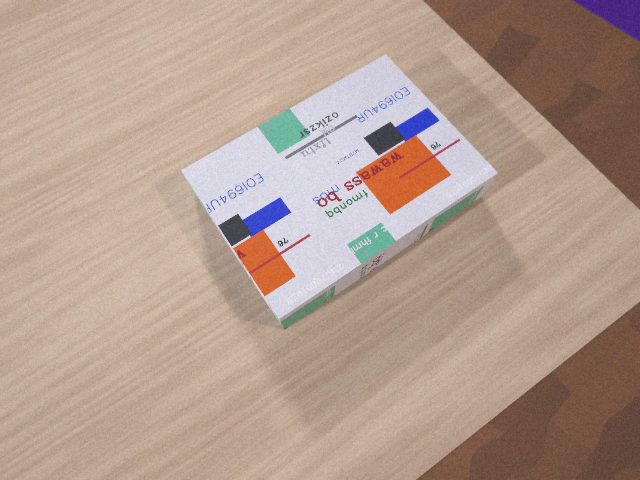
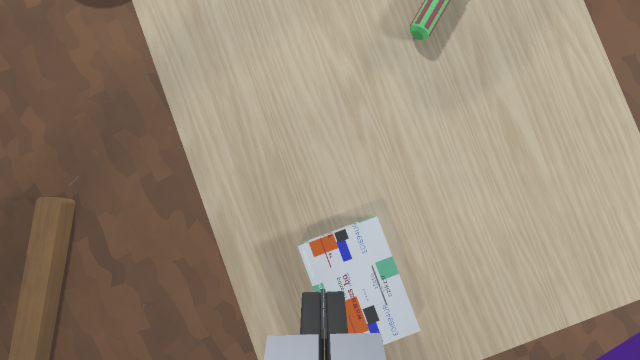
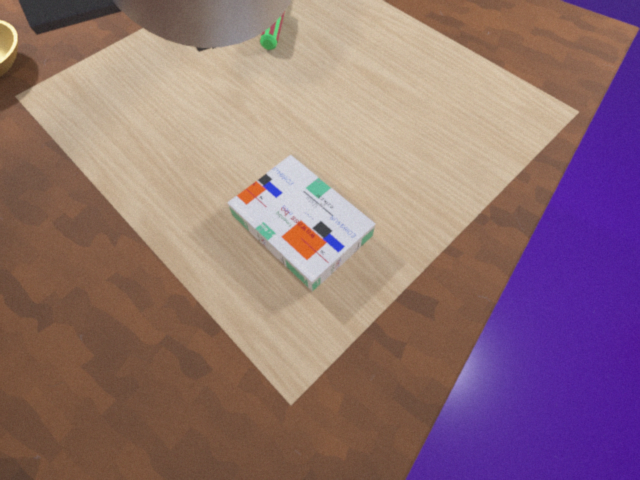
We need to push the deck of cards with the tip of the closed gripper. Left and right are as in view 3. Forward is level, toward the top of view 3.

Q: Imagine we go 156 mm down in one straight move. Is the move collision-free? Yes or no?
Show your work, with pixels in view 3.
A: Path of the gripper's tip: (209, 36) to (254, 205)
Height above the table: 163 mm to 8 mm
After 142 mm, a finger hits the deck of cards at (255, 203).
Answer: No
